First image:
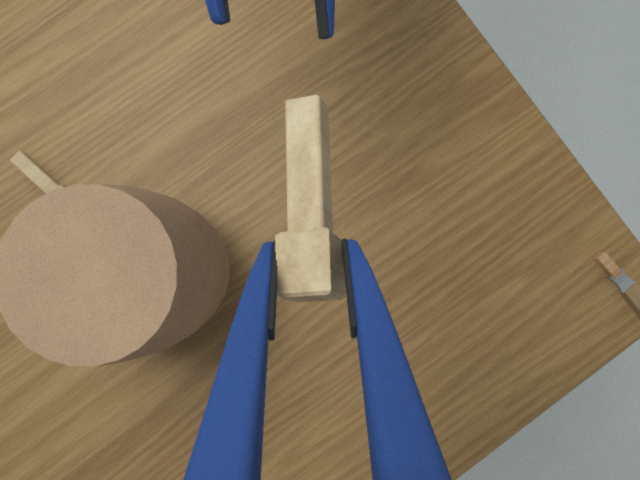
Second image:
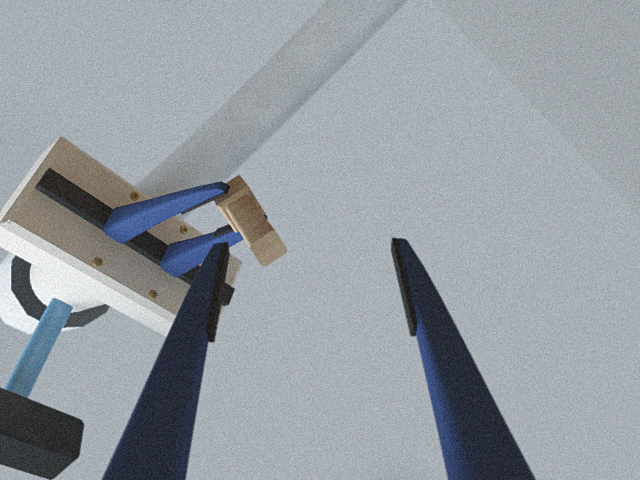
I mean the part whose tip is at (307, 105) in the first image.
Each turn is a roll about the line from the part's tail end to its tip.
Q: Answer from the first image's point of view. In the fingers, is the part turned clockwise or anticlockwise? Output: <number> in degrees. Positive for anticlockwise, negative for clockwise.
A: 18.1
